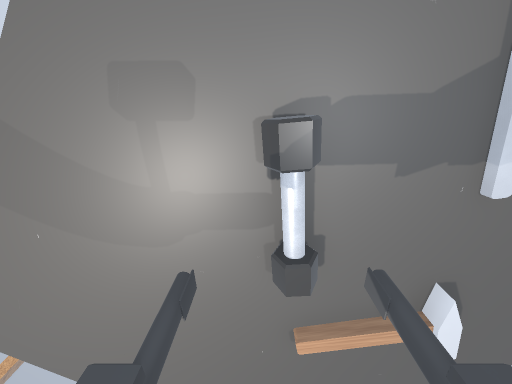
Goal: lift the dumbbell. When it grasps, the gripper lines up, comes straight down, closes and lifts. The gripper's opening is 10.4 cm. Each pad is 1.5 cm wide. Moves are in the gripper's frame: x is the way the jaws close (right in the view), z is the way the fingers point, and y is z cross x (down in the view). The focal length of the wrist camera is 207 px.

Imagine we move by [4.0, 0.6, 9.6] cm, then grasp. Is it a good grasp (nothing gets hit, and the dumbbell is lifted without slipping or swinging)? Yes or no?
Yes

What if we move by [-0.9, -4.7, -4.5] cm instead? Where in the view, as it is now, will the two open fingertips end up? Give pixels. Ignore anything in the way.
[111, 271] and [427, 267]
